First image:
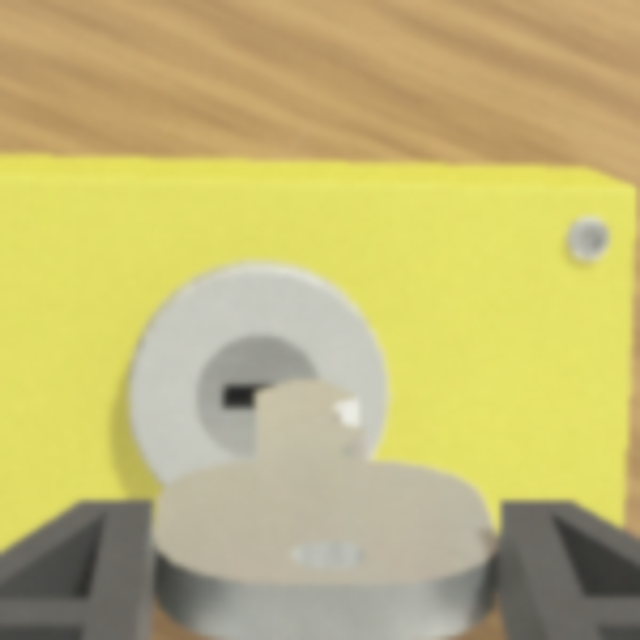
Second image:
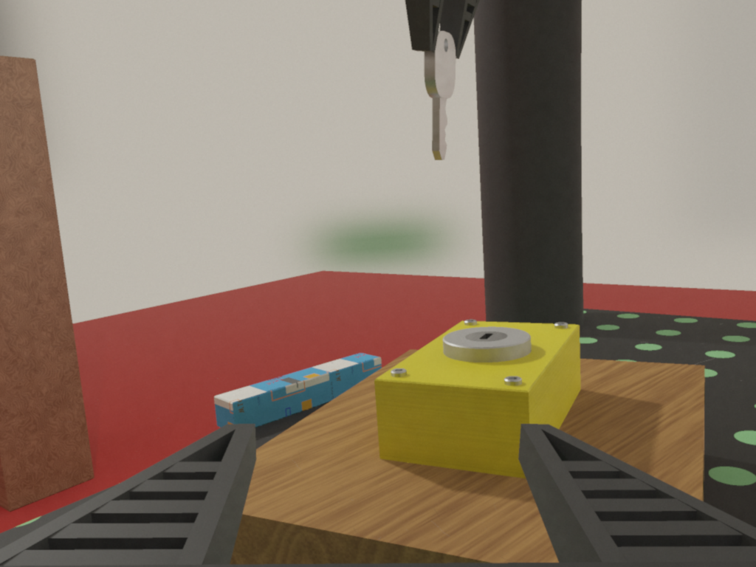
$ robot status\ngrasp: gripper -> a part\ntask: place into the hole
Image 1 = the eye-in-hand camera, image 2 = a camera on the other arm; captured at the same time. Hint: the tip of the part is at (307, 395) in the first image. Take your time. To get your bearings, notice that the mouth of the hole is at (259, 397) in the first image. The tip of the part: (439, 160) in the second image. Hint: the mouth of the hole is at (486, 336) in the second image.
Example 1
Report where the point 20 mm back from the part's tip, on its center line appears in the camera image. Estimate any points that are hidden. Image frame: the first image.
(317, 490)
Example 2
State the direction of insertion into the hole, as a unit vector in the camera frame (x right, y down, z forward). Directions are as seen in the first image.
[-0.07, -0.07, 0.99]
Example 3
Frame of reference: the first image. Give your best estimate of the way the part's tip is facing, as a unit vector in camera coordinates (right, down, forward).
[-0.03, -0.15, 0.99]
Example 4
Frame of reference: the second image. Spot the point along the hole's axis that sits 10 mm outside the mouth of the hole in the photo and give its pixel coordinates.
(484, 306)
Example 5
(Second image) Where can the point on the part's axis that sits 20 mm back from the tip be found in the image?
(440, 95)
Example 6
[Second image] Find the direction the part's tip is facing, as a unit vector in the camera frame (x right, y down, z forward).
[0.01, 0.97, 0.23]
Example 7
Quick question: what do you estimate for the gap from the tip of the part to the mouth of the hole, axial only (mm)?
57.5
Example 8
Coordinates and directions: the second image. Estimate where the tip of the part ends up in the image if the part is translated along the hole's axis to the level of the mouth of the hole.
(448, 334)
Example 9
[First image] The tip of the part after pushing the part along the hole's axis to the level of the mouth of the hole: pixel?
(264, 277)
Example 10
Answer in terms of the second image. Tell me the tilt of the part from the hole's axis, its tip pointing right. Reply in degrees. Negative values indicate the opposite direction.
-4
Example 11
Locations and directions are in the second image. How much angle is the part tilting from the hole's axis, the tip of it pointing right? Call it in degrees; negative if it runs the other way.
-4
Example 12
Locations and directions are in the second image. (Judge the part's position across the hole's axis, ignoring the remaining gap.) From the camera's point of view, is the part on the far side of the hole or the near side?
The far side
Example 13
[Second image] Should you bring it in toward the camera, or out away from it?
In toward the camera
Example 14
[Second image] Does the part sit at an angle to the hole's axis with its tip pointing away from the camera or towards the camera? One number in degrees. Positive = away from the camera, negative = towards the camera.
4
